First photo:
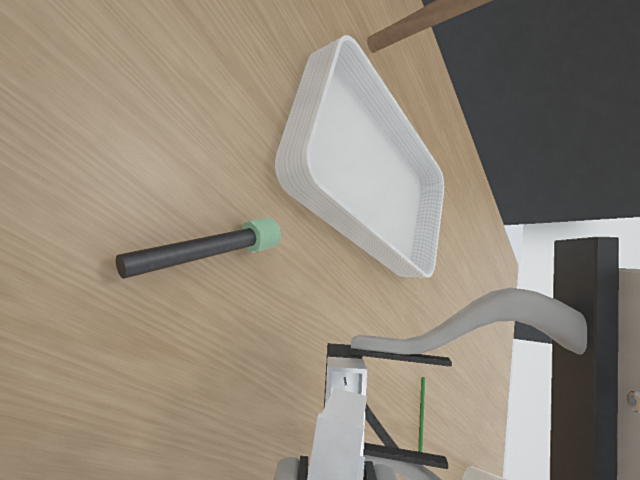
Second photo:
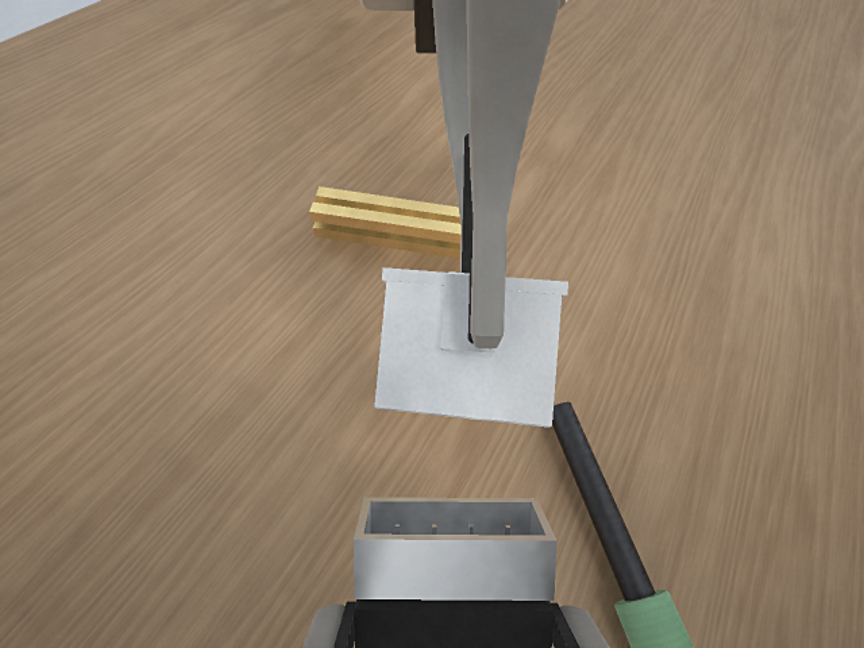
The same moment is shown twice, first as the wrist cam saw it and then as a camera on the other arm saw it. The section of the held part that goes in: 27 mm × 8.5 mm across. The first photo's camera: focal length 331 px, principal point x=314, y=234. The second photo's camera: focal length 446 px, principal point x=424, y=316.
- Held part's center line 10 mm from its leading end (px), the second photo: x=466, y=352
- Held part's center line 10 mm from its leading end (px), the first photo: x=336, y=468
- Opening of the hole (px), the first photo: x=344, y=419
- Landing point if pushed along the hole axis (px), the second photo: x=459, y=511
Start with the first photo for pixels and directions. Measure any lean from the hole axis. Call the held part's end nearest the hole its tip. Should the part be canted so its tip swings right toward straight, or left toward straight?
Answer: Left
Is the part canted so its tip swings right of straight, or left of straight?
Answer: Right
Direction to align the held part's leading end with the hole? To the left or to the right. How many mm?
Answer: Right, 2 mm
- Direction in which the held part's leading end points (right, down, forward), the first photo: [0.20, 0.15, 0.97]
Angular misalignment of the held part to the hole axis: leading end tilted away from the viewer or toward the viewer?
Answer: Away
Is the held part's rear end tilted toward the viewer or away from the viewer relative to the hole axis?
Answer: Toward
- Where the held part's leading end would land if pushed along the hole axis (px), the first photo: x=339, y=414
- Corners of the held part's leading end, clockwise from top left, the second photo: x=374, y=408, x=384, y=401, x=542, y=418, x=551, y=428
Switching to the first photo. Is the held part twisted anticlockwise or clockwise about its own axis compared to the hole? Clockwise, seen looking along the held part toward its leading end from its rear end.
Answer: Clockwise
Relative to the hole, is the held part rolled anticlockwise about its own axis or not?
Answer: No
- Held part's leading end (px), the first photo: x=342, y=446
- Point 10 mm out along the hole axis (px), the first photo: x=347, y=437
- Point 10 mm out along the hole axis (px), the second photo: x=453, y=458
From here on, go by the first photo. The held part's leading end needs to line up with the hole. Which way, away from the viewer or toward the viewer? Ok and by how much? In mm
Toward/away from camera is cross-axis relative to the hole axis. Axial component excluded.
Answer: Away, 2 mm
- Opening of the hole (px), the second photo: x=452, y=517
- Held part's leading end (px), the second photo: x=461, y=413
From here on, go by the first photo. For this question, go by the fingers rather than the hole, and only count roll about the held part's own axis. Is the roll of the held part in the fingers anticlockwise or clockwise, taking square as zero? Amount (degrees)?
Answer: Clockwise, 6°
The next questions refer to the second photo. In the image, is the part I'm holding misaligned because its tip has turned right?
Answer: No
